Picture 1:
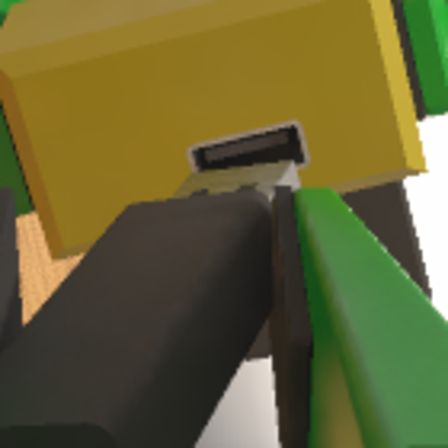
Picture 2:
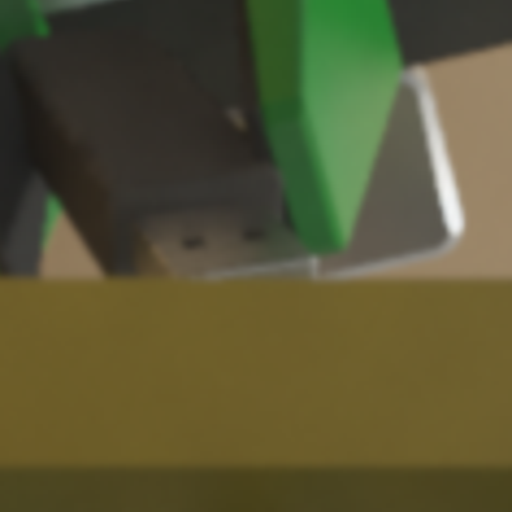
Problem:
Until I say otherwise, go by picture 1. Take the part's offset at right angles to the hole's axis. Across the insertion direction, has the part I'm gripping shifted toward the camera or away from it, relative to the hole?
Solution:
It has shifted toward the camera.
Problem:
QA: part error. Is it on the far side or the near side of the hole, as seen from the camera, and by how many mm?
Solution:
Near side, 2.8 mm
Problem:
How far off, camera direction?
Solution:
2.8 mm too close to the camera.
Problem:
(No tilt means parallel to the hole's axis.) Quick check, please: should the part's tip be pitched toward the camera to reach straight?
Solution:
No
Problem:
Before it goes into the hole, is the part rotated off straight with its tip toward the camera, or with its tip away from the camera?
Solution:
It's rotated with its tip toward the camera.
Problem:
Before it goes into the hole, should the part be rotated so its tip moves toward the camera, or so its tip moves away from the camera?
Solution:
It should be rotated so its tip moves away from the camera.
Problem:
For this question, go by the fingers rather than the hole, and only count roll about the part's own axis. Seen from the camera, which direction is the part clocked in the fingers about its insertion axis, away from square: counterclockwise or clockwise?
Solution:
counterclockwise
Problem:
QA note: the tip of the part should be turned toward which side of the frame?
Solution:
Left
